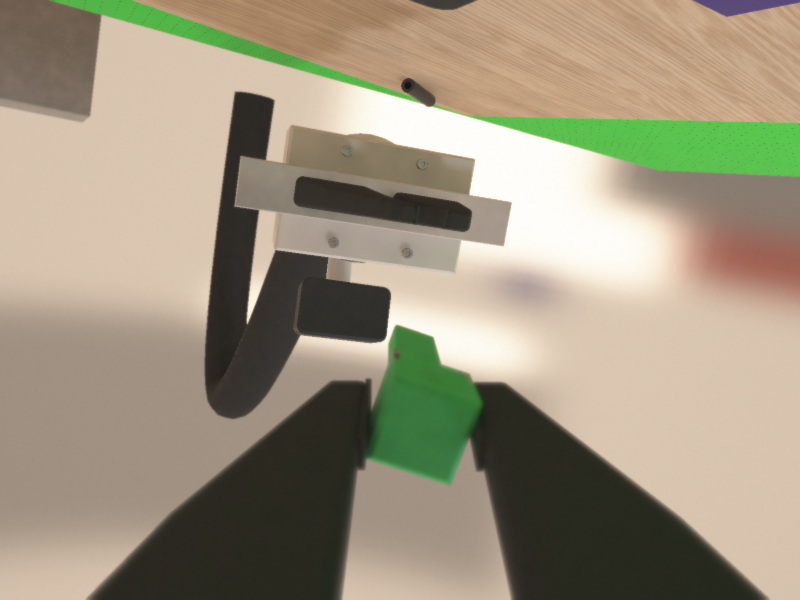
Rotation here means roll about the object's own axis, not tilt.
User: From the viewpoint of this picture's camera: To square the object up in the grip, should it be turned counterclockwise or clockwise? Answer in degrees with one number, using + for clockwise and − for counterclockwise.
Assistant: -19
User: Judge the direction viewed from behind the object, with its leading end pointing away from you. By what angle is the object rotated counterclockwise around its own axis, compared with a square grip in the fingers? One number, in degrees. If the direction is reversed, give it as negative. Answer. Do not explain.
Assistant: -19
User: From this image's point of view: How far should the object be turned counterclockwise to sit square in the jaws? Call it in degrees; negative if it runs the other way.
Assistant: 19
